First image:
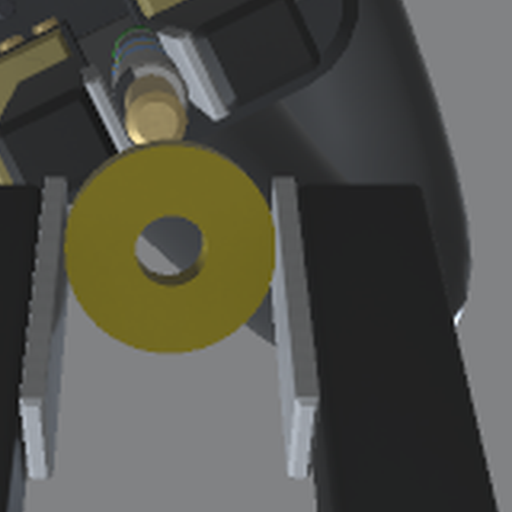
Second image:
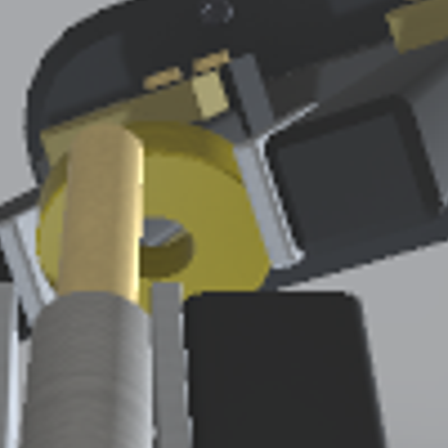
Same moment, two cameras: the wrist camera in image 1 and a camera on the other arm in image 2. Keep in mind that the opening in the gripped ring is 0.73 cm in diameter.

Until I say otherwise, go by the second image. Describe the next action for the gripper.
Move the gripped ring 4.6 mm to the left and 11.6 mm nearer to the camera. Then slide it straight on.
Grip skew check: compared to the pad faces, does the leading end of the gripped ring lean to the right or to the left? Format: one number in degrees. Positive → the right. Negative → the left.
4
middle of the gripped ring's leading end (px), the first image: (168, 240)
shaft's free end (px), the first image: (156, 122)
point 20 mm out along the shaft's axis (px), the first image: (163, 150)
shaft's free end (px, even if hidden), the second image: (106, 146)
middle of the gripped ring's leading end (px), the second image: (154, 248)
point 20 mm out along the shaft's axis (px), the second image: (115, 19)
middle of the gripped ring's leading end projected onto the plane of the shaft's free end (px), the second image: (154, 251)
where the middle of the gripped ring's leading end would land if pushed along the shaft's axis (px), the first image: (168, 239)
